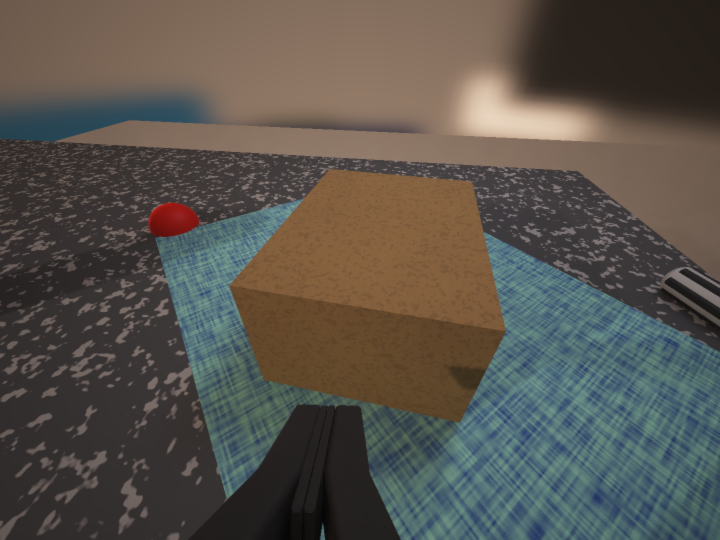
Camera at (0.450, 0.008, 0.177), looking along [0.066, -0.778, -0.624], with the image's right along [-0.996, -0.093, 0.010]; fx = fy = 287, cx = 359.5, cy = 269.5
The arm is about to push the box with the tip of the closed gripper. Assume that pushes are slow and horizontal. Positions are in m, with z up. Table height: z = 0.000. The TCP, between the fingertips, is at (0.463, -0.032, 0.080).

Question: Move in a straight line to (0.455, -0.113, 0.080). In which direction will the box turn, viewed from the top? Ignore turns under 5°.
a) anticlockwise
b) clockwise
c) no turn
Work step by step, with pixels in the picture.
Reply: The push goes from (327, 426) to (368, 271).
In the picture, it goes mostly up.
The center of mass is at (380, 268). Projected to the push's height, it's at (383, 224).
The push's line passes through the center of mass.
Pushing up, through the center of mass, slides it with almost no turn.
Answer: c
